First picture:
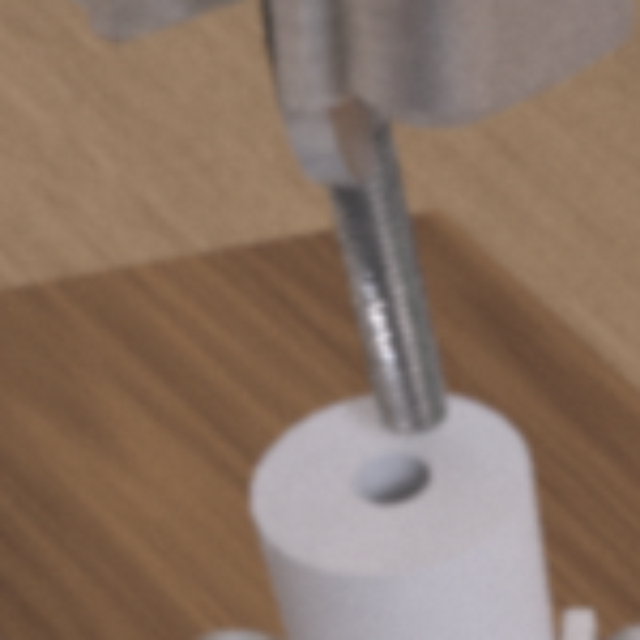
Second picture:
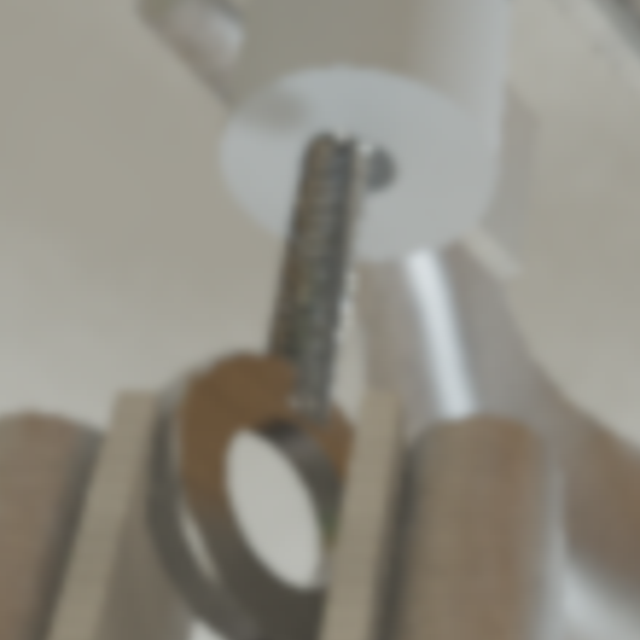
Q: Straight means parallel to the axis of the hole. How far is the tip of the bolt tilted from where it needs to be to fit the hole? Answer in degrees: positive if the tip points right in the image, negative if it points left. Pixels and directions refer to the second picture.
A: +2°
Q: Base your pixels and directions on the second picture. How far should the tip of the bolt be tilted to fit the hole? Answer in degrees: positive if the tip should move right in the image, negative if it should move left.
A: -2°
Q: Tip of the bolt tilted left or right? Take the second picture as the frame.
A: Right
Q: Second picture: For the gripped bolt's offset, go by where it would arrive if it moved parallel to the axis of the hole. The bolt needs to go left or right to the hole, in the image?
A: Right
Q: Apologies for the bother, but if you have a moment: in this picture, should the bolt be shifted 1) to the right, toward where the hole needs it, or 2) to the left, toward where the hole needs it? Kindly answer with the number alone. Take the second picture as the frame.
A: 1
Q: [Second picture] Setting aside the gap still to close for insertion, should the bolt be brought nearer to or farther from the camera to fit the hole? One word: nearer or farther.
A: farther
